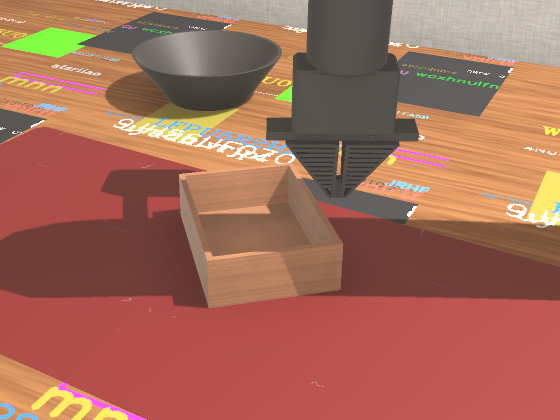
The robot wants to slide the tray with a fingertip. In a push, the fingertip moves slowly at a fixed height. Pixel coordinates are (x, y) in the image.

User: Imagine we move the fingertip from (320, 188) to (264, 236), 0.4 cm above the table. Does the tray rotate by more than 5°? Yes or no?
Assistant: Yes
